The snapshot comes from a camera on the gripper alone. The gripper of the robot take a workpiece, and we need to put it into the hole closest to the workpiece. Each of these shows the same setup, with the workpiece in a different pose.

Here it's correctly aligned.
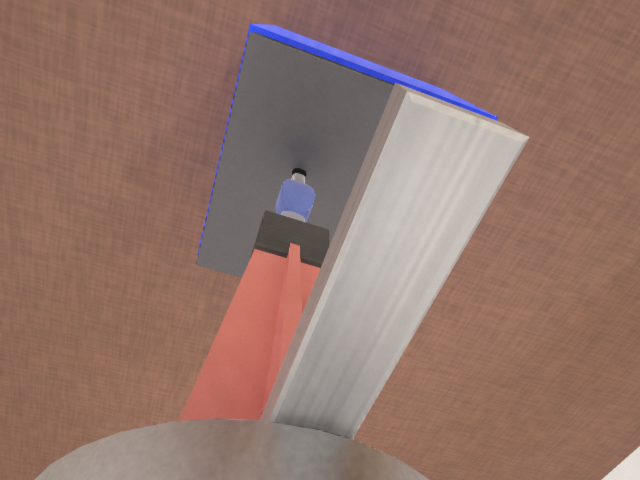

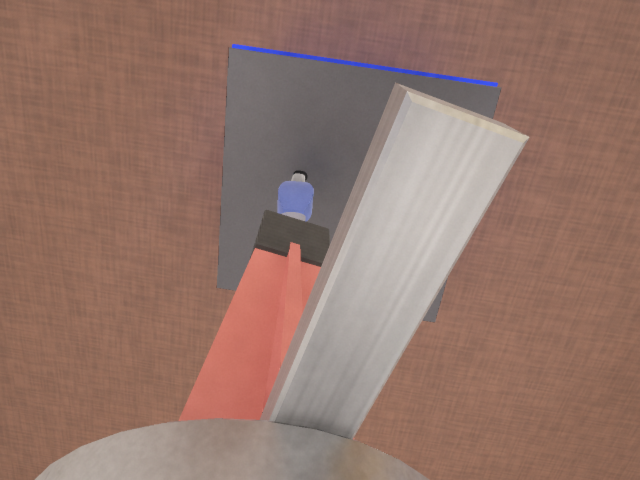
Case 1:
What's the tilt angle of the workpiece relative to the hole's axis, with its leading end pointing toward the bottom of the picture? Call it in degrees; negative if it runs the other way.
-7

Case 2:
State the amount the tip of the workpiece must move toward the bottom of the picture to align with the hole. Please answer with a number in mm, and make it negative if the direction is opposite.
0

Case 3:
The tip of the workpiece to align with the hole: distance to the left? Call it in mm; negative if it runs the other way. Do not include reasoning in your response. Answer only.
0

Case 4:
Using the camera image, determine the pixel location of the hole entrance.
[300, 176]

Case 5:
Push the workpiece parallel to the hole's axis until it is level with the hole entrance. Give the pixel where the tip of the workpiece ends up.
[299, 176]

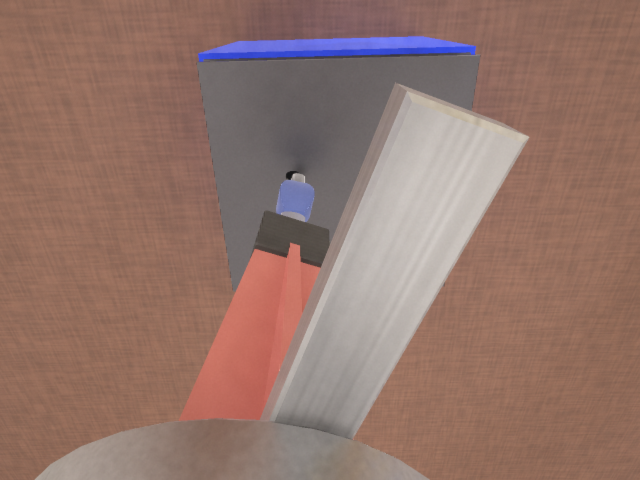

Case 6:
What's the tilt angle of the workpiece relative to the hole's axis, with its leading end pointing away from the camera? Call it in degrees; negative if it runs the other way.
1

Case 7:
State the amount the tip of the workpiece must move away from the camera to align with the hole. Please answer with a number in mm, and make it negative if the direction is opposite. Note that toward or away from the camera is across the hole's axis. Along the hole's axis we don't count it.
2

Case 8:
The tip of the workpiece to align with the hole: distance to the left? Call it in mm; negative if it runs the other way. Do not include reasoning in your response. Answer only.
3

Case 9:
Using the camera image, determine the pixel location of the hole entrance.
[292, 176]

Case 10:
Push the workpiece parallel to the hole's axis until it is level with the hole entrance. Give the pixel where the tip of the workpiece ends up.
[299, 174]

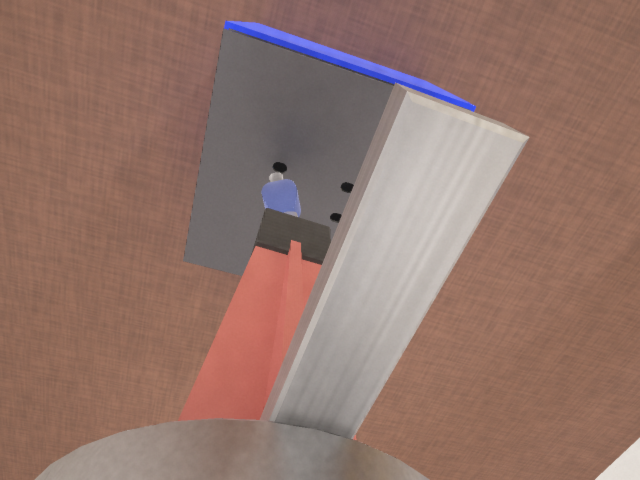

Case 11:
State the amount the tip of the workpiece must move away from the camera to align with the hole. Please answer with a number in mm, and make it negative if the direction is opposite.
-1

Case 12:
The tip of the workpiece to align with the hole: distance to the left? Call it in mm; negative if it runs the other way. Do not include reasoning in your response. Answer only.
-1

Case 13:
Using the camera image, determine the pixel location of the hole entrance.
[279, 167]

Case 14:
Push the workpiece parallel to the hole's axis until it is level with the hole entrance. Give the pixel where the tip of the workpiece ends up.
[278, 169]

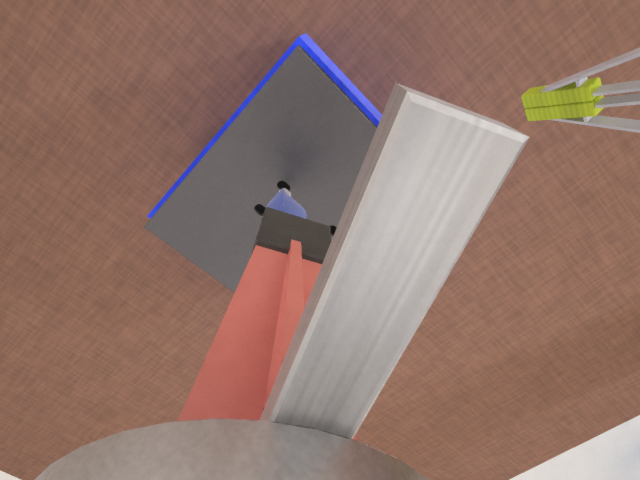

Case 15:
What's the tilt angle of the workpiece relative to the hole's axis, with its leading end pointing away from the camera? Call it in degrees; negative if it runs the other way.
8

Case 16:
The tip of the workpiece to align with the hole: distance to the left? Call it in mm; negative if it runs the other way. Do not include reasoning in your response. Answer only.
2

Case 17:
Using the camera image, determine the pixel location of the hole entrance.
[283, 187]

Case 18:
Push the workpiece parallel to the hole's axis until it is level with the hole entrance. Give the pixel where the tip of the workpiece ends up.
[286, 187]

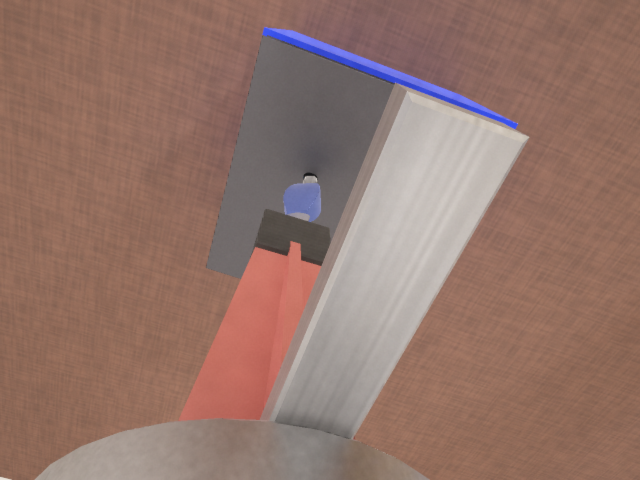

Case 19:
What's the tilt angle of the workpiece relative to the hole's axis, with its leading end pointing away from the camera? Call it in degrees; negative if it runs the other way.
-1

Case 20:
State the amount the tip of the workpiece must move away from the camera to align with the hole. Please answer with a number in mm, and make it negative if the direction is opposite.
0

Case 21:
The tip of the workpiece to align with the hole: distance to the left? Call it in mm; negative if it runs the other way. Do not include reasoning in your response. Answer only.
0

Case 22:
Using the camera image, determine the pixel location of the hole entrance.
[310, 178]

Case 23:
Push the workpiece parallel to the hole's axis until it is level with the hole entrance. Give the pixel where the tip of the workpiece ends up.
[311, 178]
